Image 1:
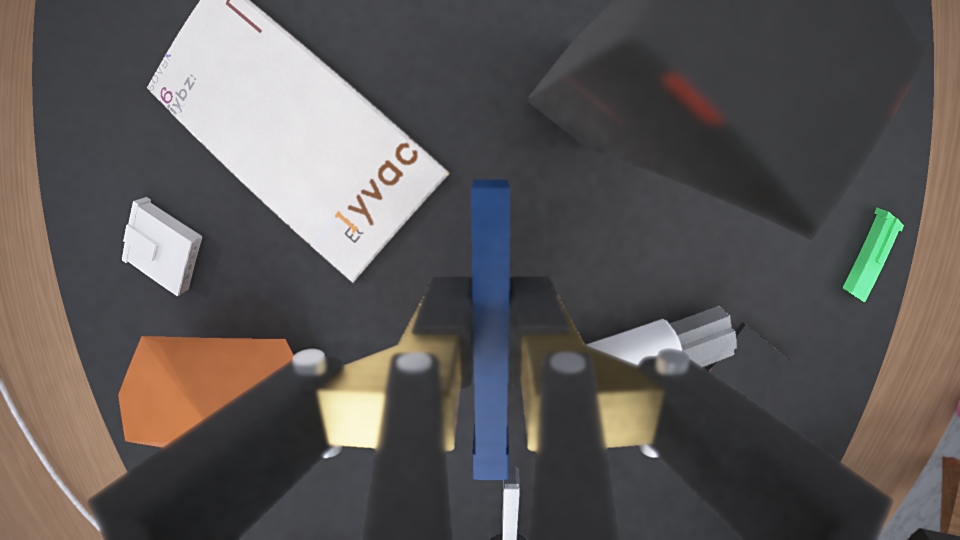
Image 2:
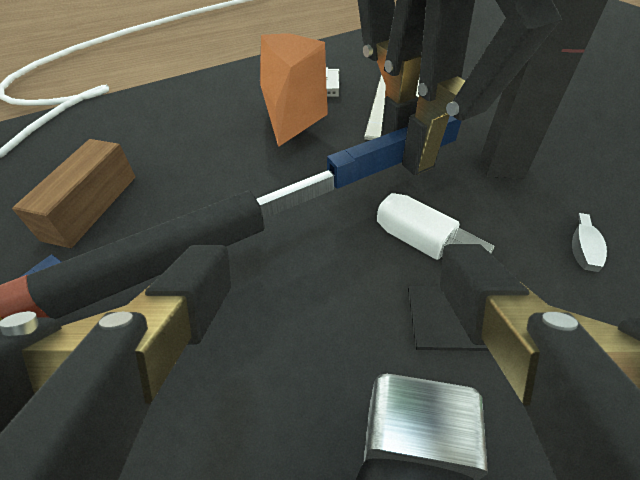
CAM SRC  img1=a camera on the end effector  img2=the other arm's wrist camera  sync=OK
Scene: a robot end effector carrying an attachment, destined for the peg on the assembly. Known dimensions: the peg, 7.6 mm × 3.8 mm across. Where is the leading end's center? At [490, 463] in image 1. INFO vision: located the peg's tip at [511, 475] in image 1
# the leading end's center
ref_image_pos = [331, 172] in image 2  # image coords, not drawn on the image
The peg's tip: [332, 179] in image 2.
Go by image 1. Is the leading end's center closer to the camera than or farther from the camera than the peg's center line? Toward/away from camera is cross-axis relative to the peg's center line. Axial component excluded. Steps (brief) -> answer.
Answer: Image 1: leading end at [490, 463], peg at [511, 475]
Image 2: leading end at [331, 172], peg at [332, 179]
Let g be the gap along the axis, d the offset away from image 1's camera, and s the offset to the right in image 1
s ≈ -5.1 mm
In image 1 it looks 2.8 mm out along the axis: 0.72 g + 0.7 d + 0.02 s = 2.8
In image 2 it looks 0.8 mm out along the axis: 0.92 g - 0.28 d + 0.28 s = 0.8
Solving: g = 2.8 mm, d = 1.3 mm
Answer: Farther

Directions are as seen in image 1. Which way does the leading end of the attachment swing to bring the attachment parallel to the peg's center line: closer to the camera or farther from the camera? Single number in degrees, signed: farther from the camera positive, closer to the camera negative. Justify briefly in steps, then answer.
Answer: If it were straight, the attachment would be seen about 47° from end-on
It's seen about 48° from end-on
Its back end leans 48 - 47 = 1° farther from the camera, so its leading end points closer to the camera
Answer: +1

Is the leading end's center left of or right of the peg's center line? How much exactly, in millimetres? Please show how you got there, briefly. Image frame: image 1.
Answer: Leading end at [490, 463], peg at [511, 475]
Gap along the axis ≈ 2.8 mm
Pushed straight on, it lands at [490, 472]
Its miss has a component of 21.0 px left
Scale that way ≈ 4.09 px/mm
Offset = 21.0 / 4.09 = 5.1 mm
Answer: 5.1 mm left

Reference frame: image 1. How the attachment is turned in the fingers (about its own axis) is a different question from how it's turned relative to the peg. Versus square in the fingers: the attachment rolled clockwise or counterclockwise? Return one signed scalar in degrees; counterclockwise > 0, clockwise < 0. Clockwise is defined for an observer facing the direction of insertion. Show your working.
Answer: Across its leading end, its midline runs from [473, 463] to [507, 463]
Square in the fingers, that would run from [473, 463] to [507, 463]
So it's rolled about 0°
Answer: 0
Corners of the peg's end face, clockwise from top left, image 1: [505, 466], [517, 466], [518, 485], [505, 485]
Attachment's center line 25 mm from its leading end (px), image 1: [490, 377]
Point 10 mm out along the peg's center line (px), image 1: [512, 445]
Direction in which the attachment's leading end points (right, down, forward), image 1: [0.01, 0.95, 0.31]
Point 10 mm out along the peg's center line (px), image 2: [353, 171]
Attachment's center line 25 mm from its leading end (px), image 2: [381, 153]
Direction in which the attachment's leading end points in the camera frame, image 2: [-0.86, 0.39, -0.34]
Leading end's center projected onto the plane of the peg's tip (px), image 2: [326, 175]

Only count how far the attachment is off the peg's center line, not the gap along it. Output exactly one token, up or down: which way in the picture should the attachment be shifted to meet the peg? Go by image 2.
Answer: down

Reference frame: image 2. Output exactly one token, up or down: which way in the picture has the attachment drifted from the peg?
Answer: up
